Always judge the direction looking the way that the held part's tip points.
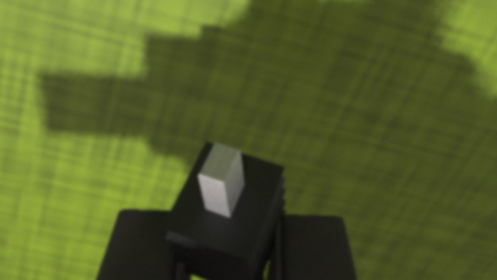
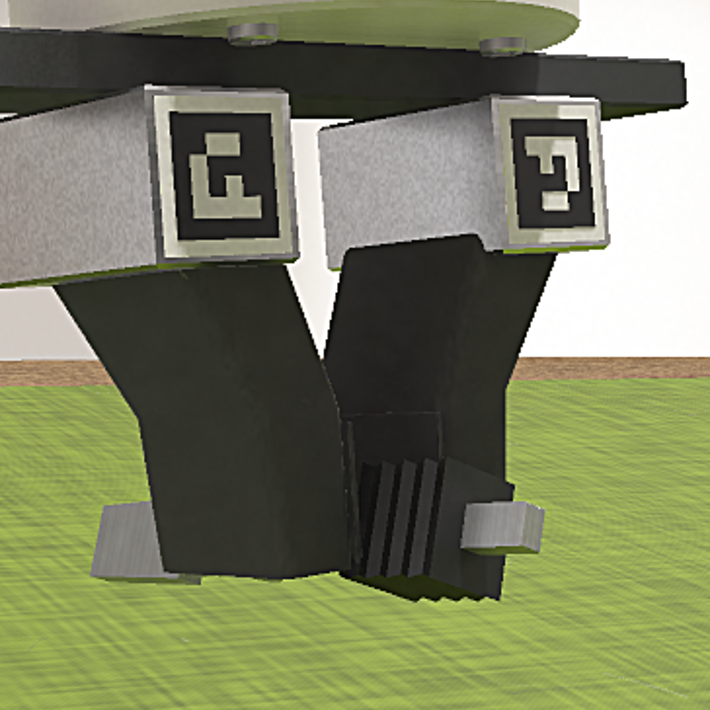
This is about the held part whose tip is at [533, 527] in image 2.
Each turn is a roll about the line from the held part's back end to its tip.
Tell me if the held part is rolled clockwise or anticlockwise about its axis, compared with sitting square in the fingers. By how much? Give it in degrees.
Anticlockwise, 21°
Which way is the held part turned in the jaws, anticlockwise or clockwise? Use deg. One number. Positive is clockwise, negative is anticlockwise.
-21
